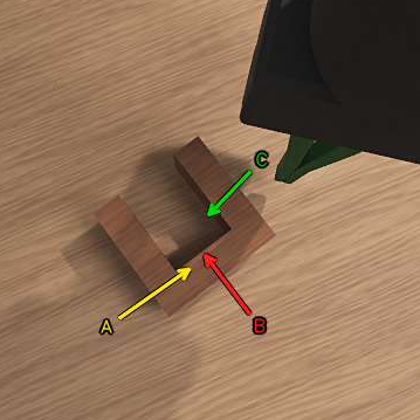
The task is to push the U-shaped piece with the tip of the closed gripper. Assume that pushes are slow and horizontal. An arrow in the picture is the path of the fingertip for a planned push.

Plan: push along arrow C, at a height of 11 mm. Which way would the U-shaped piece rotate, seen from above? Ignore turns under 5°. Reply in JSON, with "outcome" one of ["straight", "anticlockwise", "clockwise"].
{"outcome": "straight"}
